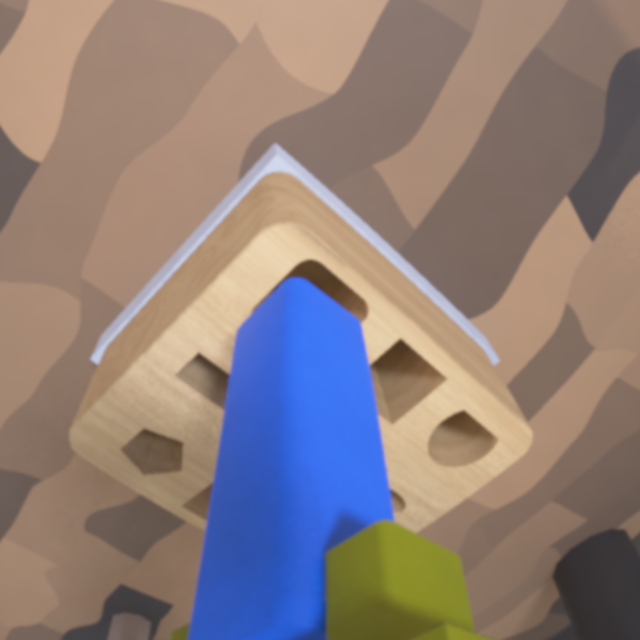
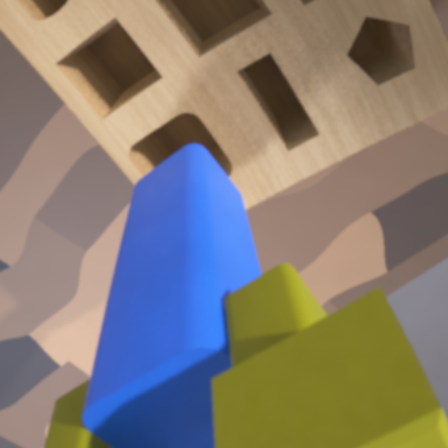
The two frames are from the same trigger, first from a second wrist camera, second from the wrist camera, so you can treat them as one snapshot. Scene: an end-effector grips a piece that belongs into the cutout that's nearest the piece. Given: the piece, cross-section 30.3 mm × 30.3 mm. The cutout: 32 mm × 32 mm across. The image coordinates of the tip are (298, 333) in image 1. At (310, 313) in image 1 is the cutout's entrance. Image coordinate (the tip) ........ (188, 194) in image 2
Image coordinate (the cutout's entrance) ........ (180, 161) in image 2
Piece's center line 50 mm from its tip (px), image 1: (300, 453)
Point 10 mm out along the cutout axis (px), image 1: (312, 329)
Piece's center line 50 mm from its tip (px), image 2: (189, 267)
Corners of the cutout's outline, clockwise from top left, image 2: (122, 151), (191, 106), (238, 172), (171, 211)
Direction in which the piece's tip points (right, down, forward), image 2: [0.00, -0.64, 0.77]
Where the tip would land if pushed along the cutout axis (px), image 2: (191, 173)
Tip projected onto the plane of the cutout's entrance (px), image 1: (295, 303)
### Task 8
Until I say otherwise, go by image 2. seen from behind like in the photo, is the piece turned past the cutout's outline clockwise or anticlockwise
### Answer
anticlockwise
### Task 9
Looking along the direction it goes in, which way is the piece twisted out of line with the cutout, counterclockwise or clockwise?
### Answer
It's twisted 2.7° counterclockwise out of line.
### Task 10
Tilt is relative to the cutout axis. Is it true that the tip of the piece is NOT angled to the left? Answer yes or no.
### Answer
no
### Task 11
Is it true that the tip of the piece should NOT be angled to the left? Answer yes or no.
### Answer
yes
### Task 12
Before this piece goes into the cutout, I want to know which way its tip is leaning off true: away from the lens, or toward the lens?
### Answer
Away from the lens
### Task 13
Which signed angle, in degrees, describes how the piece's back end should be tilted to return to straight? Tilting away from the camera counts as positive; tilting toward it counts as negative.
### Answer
+3.1°
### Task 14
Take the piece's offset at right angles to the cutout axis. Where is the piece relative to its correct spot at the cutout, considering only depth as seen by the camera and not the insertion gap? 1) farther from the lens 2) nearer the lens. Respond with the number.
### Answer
1
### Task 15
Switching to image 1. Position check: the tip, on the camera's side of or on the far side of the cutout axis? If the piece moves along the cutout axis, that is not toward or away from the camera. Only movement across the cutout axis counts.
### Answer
Camera's side
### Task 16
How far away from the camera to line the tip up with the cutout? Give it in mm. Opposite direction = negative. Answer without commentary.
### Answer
4.9
